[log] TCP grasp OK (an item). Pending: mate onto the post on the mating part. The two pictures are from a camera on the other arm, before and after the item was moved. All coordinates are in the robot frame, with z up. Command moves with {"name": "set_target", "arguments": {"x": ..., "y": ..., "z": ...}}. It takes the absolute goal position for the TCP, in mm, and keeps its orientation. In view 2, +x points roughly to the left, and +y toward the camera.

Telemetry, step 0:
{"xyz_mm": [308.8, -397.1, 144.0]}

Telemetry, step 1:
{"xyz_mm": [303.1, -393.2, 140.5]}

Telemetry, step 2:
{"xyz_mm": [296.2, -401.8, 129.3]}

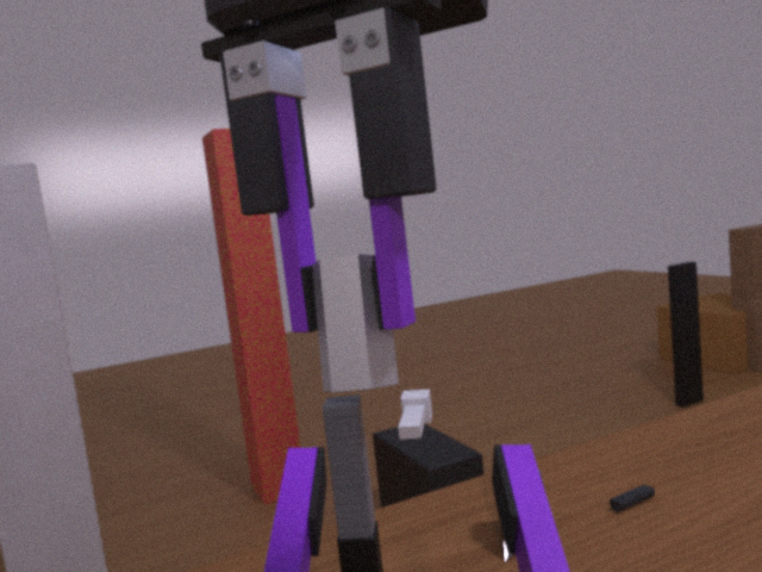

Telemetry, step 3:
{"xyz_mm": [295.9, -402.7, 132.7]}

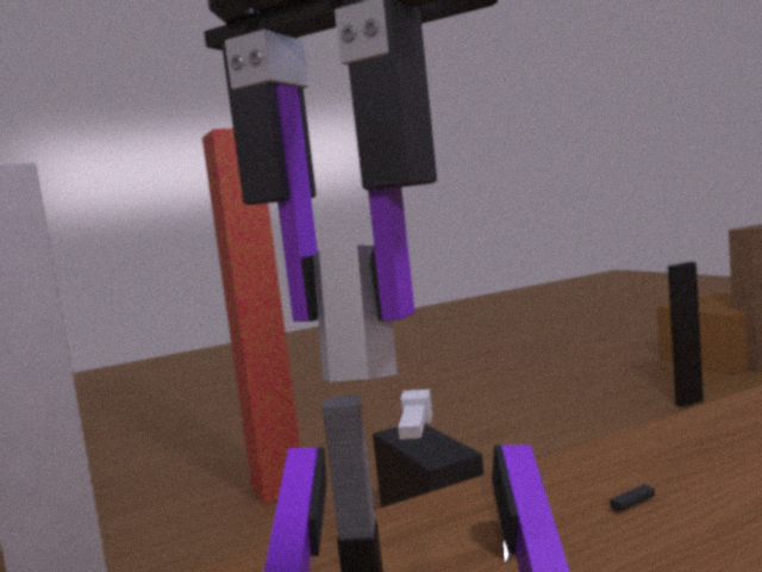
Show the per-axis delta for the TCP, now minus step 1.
[-7.2, -9.5, -7.8]
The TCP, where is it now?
[295.9, -402.7, 132.7]
